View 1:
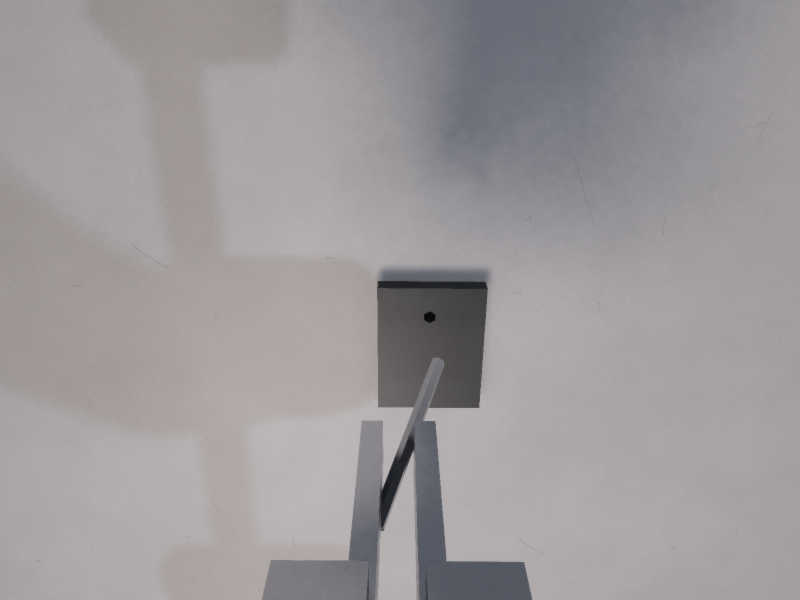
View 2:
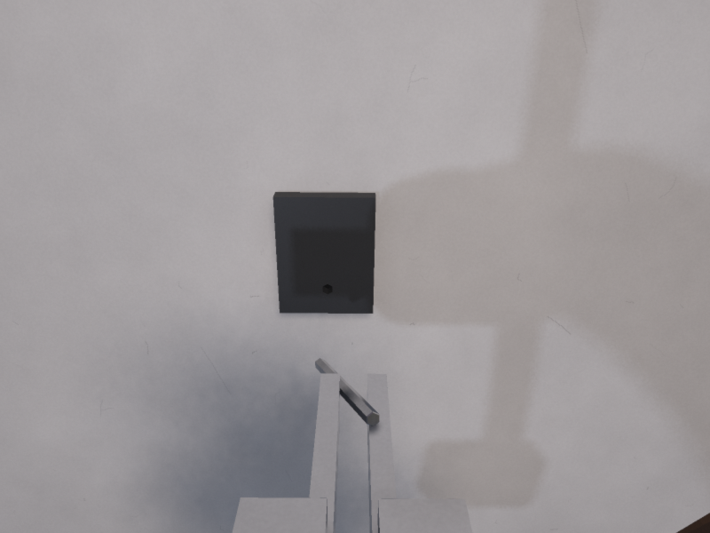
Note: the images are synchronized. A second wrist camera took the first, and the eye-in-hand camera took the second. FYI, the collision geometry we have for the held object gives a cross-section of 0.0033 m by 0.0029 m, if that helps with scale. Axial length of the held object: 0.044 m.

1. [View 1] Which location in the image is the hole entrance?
[429, 317]
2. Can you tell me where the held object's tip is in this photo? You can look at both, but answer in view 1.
[438, 361]
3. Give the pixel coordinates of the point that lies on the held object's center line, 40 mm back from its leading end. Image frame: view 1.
[383, 508]
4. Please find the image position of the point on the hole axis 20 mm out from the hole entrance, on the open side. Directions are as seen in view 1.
[432, 351]
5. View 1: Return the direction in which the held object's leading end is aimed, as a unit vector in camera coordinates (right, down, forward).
[0.31, -0.66, 0.68]
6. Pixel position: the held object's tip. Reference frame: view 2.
[320, 363]
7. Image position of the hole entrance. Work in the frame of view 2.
[327, 289]
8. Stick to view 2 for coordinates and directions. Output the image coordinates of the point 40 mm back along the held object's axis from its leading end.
[366, 412]
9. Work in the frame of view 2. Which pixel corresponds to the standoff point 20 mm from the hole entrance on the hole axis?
[324, 319]
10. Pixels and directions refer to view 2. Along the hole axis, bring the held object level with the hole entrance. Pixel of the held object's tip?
[326, 303]
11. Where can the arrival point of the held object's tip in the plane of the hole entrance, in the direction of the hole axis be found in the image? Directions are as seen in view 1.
[432, 300]
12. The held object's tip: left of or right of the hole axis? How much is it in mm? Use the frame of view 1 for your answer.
Right, 1.2 mm
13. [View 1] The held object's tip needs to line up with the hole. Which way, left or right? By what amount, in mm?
Left, 1.2 mm
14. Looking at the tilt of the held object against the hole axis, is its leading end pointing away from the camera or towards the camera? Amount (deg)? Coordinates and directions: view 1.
Towards, 17 deg
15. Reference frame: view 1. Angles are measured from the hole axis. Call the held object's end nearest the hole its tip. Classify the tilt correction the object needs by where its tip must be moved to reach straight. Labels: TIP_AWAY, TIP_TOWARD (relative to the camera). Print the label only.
TIP_AWAY
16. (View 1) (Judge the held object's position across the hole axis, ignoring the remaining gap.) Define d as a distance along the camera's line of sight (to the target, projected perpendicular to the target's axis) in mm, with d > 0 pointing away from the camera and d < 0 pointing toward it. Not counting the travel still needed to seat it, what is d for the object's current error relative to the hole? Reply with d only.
-5.4
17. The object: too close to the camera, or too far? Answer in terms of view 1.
Too close
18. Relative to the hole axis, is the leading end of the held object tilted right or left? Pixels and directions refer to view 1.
Right
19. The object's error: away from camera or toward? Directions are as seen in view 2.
Away from the camera.
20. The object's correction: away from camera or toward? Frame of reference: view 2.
Toward the camera.
